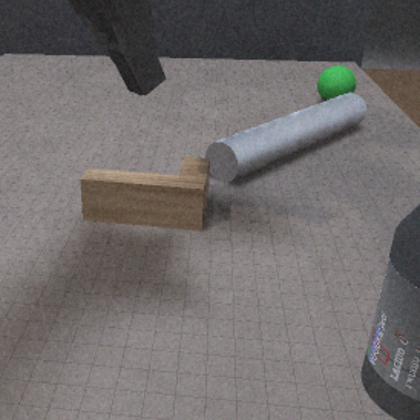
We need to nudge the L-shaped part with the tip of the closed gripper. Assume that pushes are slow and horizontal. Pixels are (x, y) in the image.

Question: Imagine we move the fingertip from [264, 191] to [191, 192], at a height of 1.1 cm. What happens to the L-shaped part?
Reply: It slides, and turns counterclockwise by about 20° (seen from above).
